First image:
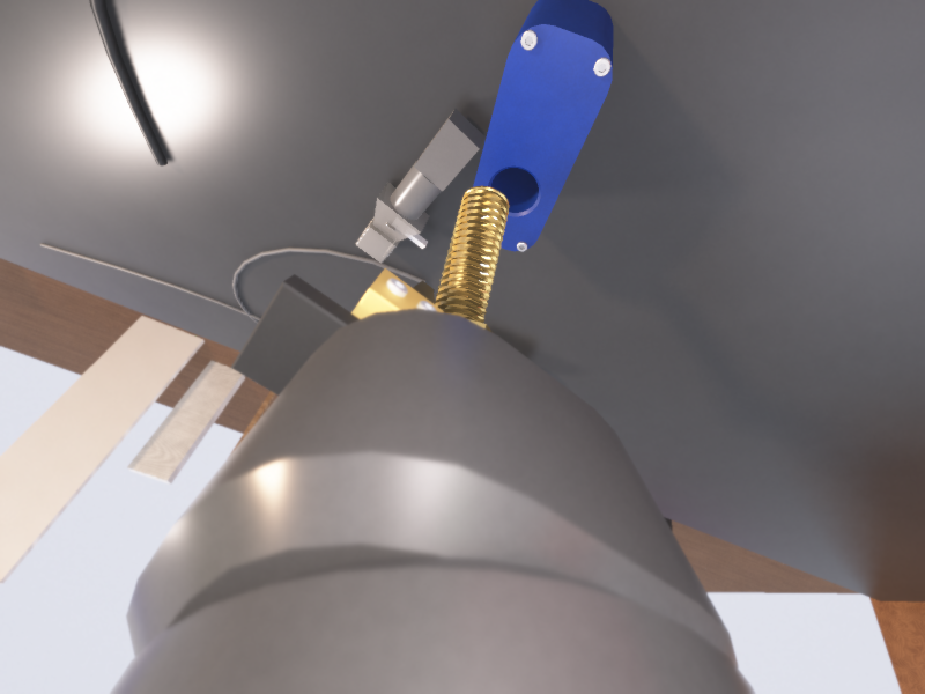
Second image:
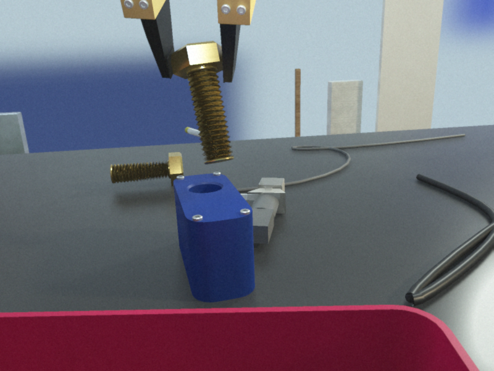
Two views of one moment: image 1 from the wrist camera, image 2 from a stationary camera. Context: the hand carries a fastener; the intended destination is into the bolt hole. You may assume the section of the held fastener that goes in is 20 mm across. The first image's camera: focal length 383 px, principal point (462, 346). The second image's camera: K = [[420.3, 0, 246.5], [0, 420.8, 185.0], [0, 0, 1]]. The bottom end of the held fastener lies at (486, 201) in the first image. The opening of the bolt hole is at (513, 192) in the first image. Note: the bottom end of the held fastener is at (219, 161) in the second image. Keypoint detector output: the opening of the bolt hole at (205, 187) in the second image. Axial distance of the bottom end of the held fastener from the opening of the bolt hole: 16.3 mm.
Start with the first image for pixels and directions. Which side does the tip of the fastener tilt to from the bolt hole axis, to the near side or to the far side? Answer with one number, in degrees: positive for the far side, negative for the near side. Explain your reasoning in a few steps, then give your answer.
If it were straight, the fastener would be seen about 33° from end-on
It's seen about 51° from end-on
Its tail end leans 51 - 33 = 18° to the far side, so its tip points to the near side
Answer: -18
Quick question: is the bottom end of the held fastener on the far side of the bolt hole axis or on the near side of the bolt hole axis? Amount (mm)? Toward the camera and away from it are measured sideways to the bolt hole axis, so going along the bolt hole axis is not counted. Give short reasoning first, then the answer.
The first image: tip at (486, 201), bolt hole at (513, 192)
The second image: tip at (219, 161), bolt hole at (205, 187)
Let g be the gap along the axis, d the offset away from the first image's camera, and s the offset to the right in the first image
s ≈ -9.9 mm
In the first image it looks 6.2 mm out along the axis: 0.51 g + 0.86 d + 0.04 s = 6.2
In the second image it looks 15.4 mm out along the axis: 0.95 g + 0.3 d - 0.05 s = 15.4
Solving: g = 16.3 mm, d = -2.0 mm
Answer: near side, 2.0 mm
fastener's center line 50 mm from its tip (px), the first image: (459, 311)
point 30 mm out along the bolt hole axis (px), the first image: (501, 233)
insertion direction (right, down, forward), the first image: [0.24, -0.77, 0.59]
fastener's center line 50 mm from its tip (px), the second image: (204, 83)
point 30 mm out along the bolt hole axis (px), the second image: (201, 141)
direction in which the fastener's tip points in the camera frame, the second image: [0.19, 0.98, 0.02]
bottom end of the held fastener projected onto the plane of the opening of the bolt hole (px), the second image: (220, 186)
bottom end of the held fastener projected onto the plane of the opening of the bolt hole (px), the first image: (494, 181)
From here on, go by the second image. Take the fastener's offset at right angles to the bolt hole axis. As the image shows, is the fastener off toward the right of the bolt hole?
Yes
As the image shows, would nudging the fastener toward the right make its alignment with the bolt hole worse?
Yes
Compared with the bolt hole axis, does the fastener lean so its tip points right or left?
right
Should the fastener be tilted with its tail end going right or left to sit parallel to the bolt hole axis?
right
